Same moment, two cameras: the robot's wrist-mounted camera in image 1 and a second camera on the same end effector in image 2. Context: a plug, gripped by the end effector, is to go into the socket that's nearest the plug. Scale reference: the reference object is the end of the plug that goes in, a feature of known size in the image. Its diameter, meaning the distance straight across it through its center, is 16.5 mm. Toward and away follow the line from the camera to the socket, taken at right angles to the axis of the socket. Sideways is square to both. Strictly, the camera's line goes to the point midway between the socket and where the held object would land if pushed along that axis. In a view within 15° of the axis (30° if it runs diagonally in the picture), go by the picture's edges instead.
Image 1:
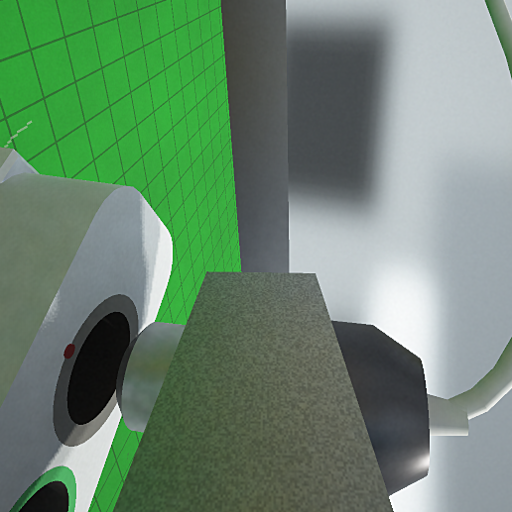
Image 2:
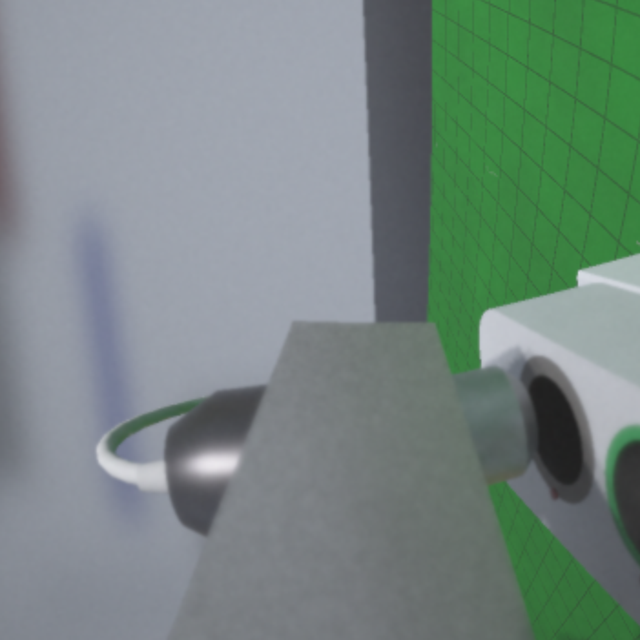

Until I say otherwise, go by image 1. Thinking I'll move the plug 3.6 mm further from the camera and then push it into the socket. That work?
Not yet. That move goes the wrong way. Swing the plug's back end 4.9° toward the bottom of the picture, pivoting on its tip. Shift the plug 3.6 mm nearer to the camera. Then push it straight in.
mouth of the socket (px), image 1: (101, 365)
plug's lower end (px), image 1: (134, 371)
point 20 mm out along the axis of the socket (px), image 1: (211, 394)
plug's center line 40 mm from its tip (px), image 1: (370, 405)
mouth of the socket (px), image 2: (553, 430)
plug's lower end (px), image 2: (522, 416)
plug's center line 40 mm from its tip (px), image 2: (234, 471)
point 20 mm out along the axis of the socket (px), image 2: (419, 469)
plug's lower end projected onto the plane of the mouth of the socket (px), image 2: (550, 407)
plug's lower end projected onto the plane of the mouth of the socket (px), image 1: (112, 365)
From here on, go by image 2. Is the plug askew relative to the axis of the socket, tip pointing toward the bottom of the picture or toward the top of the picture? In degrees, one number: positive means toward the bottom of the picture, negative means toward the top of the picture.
1.6
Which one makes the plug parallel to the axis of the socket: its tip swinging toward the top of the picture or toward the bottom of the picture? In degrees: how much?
up, 1.6°
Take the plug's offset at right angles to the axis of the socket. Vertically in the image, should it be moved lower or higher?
Lower
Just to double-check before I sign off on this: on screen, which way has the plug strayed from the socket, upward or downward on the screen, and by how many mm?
Upward, 3.3 mm
